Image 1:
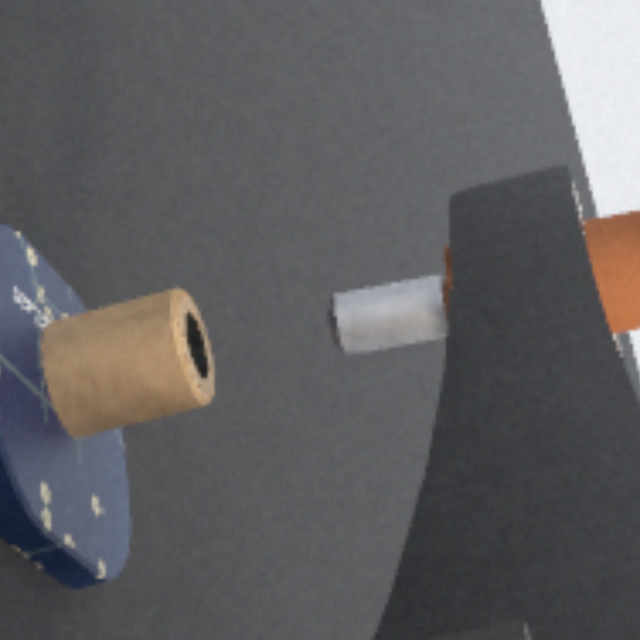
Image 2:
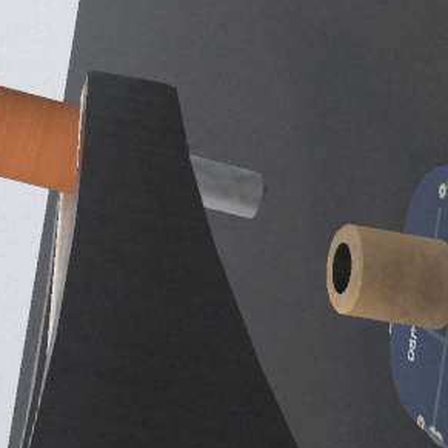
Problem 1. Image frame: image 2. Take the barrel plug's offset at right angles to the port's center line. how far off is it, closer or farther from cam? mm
farther, 0.7 mm
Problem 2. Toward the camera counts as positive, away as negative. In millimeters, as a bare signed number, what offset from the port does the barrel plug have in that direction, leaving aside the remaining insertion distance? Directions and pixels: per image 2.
-0.7
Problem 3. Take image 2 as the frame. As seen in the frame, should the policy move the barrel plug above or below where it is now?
Below
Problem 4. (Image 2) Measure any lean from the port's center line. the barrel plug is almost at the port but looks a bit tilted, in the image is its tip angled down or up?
its tip is angled down.
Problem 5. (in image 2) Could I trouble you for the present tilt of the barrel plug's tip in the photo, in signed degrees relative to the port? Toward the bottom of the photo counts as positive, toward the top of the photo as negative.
+4°
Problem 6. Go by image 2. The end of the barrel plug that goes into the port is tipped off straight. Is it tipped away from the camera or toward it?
away
